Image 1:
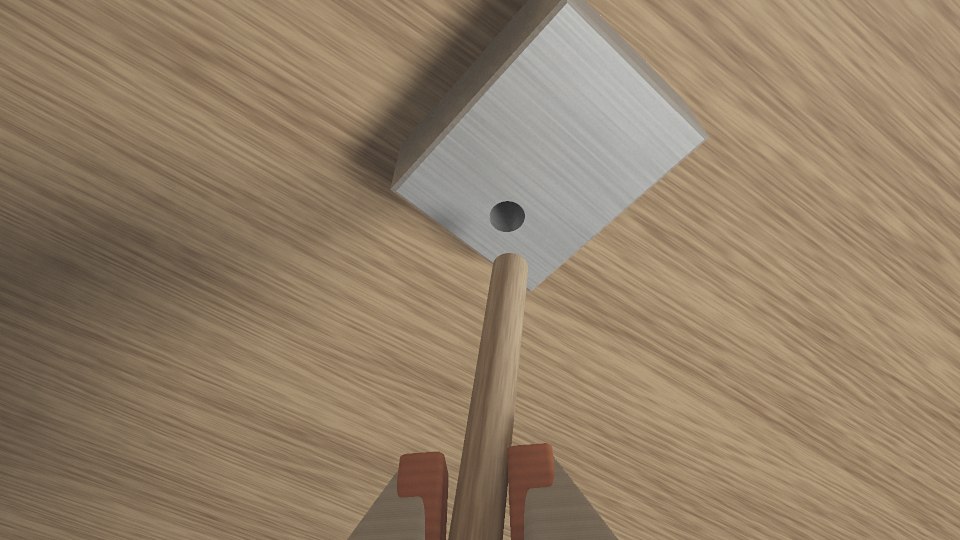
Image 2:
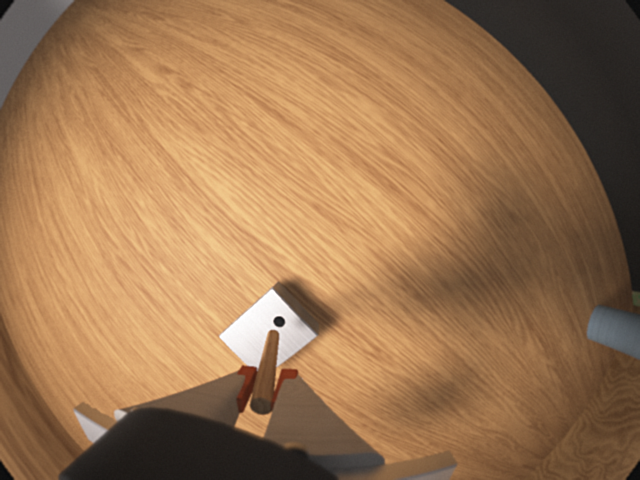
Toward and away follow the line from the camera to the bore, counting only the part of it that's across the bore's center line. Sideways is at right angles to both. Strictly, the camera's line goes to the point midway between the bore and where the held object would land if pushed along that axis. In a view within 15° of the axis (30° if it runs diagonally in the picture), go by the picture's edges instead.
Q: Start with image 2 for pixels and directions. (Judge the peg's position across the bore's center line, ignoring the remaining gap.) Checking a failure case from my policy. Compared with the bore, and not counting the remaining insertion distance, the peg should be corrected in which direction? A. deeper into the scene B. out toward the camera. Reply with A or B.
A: B
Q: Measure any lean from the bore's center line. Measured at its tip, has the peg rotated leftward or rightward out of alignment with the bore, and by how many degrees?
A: Leftward, 5.2°
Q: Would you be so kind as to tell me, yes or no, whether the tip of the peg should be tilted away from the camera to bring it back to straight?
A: No
